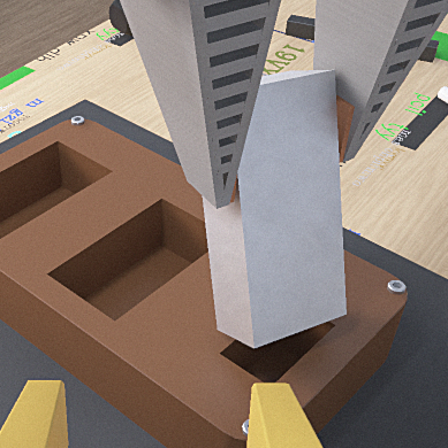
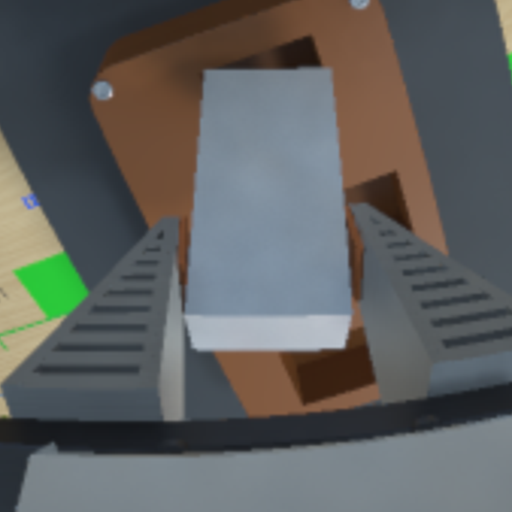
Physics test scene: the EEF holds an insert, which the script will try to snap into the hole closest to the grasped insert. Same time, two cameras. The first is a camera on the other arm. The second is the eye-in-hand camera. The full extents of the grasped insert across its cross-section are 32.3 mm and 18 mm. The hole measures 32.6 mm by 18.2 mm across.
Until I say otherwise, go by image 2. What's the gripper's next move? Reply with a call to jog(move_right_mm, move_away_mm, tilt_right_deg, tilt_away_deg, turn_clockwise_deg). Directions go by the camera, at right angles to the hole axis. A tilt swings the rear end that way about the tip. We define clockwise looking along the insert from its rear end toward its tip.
jog(0.0, -0.1, 9, -24, -17)
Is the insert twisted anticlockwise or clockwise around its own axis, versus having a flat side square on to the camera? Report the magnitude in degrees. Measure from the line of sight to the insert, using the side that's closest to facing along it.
anticlockwise, 0.2°
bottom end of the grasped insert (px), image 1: x=281, y=322
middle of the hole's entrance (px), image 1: x=278, y=339
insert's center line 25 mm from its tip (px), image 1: x=274, y=239
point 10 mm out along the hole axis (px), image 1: x=282, y=315
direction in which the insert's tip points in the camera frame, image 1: [0.14, 0.93, 0.34]
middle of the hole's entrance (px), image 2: x=266, y=83
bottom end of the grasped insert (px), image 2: x=268, y=93
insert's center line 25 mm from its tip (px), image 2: x=268, y=169
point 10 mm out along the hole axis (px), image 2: x=269, y=97
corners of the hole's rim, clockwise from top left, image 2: x=198, y=74, x=311, y=33, x=331, y=92, x=221, y=131
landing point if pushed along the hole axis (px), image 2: x=265, y=83
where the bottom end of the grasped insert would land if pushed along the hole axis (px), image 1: x=278, y=338
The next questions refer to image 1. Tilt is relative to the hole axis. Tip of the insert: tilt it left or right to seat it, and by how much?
Left by 13.6°
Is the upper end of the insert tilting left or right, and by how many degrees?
Left, 13.6 degrees
